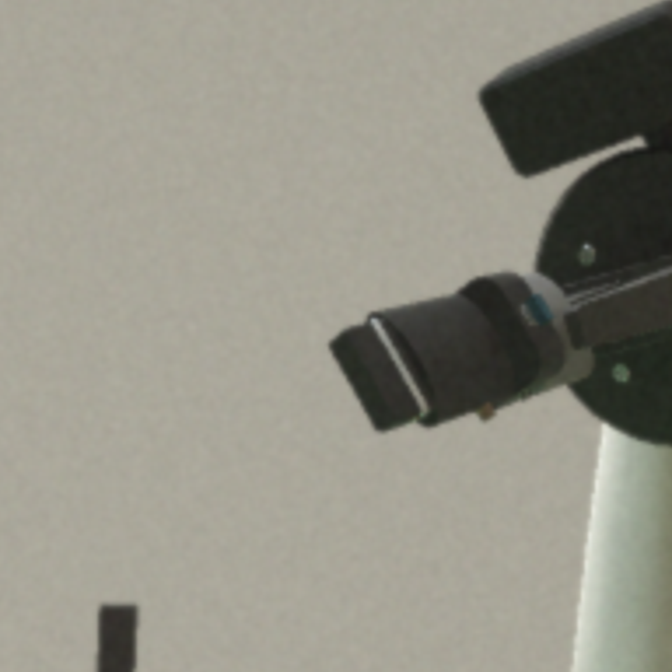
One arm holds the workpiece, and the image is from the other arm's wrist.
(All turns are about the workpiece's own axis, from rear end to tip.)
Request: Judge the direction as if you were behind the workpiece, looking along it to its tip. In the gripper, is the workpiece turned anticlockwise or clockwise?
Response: Clockwise

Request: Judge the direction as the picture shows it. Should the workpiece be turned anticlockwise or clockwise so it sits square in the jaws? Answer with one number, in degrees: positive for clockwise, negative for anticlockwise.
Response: 18

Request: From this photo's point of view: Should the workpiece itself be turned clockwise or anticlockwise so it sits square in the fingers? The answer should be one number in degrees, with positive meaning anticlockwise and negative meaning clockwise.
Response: -18

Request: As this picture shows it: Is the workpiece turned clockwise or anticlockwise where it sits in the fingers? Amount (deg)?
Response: 18° anticlockwise
